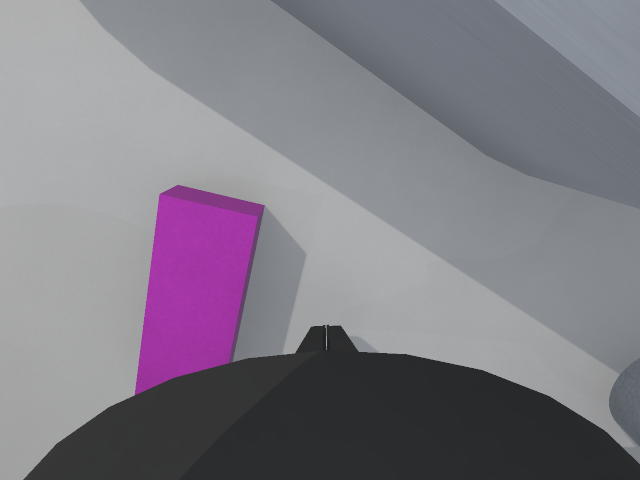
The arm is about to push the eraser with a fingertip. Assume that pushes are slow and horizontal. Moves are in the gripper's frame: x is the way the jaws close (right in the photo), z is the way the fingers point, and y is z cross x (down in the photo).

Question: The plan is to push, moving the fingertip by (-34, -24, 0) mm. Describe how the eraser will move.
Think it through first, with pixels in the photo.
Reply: The push goes from (326, 333) to (187, 252).
In the photo, it goes mostly left.
The center of mass is at (198, 302).
The push's line passes above the center of mass.
Pushing left, above the center of mass, turns it counterclockwise.
Answer: It slides, and turns counterclockwise by about 35° (seen from above).
